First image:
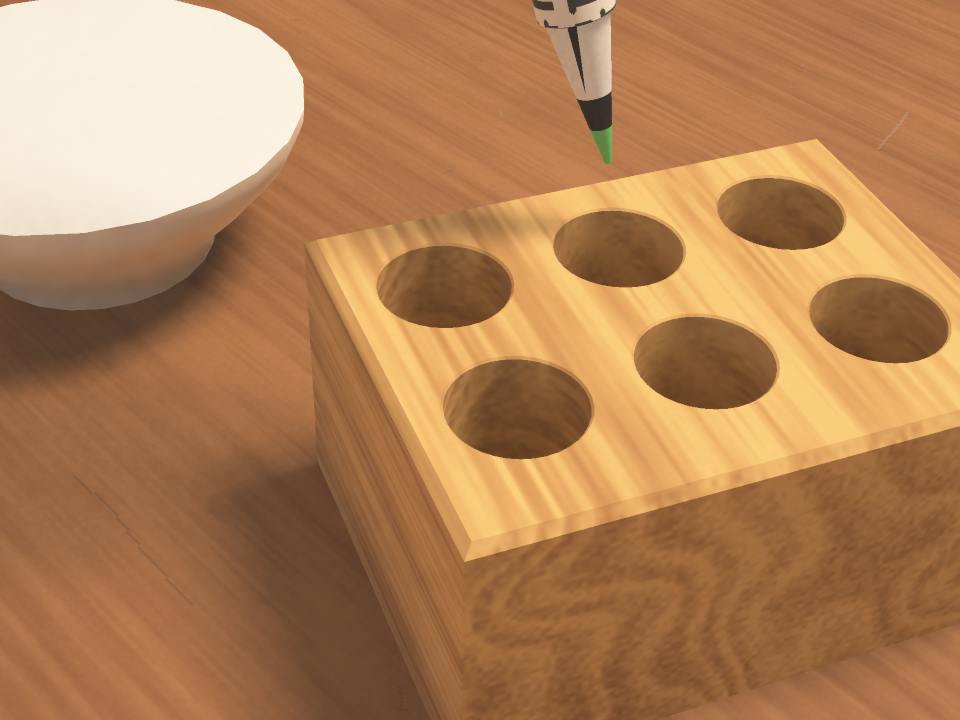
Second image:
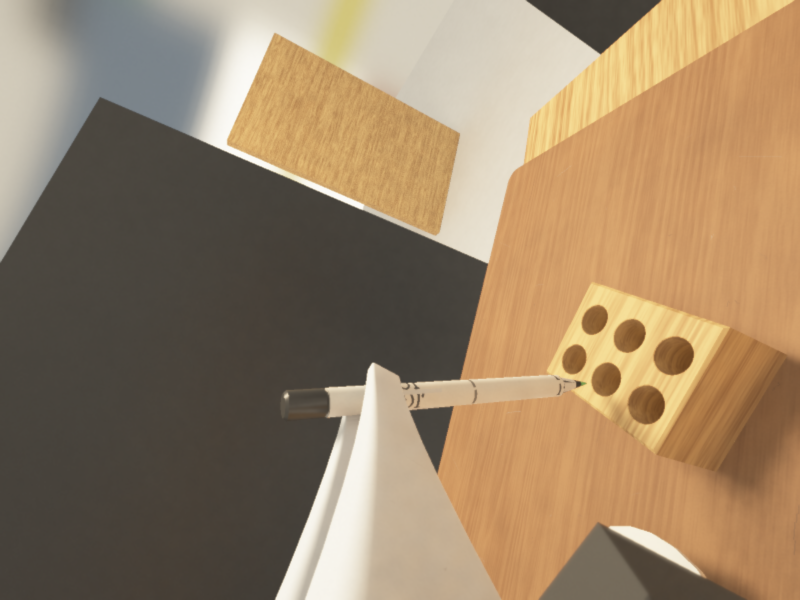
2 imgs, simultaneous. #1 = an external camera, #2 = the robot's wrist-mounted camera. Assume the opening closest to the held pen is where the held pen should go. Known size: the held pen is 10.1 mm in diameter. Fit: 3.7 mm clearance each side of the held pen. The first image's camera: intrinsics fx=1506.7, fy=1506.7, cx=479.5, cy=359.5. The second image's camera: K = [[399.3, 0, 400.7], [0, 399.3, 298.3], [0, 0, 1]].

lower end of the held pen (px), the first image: (608, 162)
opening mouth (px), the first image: (618, 246)
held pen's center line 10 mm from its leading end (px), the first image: (593, 92)
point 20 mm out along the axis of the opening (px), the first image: (632, 116)
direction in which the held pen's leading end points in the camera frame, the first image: [0.23, 0.83, 0.51]
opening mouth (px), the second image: (605, 379)
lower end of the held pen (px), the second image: (586, 383)
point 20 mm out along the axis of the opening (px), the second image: (576, 368)
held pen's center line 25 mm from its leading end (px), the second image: (550, 386)
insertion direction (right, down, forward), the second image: [0.89, 0.32, 0.33]
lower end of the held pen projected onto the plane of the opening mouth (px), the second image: (600, 388)
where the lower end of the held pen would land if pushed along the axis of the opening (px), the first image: (602, 224)
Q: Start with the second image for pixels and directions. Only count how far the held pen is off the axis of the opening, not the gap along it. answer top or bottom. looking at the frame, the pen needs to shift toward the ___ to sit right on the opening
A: top
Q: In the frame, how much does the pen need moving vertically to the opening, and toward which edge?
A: 5.1 mm, toward the top edge
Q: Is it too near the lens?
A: No
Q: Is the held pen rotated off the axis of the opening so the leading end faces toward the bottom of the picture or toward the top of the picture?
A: up
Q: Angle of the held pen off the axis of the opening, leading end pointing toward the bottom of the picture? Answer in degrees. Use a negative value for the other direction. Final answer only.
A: -15
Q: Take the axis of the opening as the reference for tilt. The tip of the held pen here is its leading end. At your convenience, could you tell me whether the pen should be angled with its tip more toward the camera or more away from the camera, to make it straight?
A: Toward
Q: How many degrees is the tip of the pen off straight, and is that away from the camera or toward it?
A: 8°, away from the camera
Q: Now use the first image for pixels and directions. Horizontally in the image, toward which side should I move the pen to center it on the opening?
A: The right.
